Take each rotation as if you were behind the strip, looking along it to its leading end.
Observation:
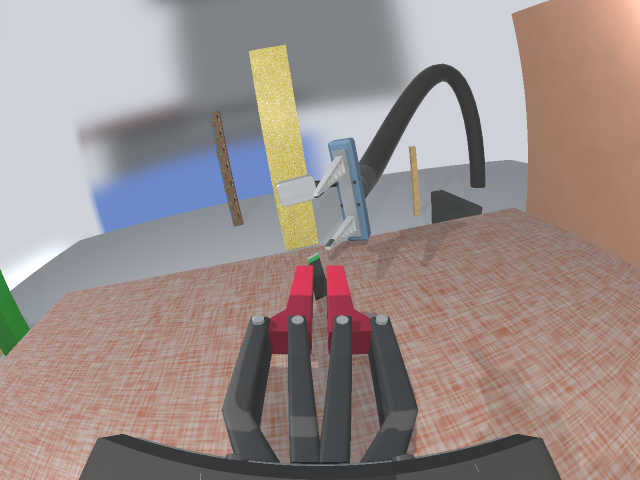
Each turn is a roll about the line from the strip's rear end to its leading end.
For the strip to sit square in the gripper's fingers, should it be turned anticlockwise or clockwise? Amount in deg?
Clockwise, 28°
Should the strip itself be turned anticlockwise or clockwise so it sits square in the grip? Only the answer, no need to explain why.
Clockwise
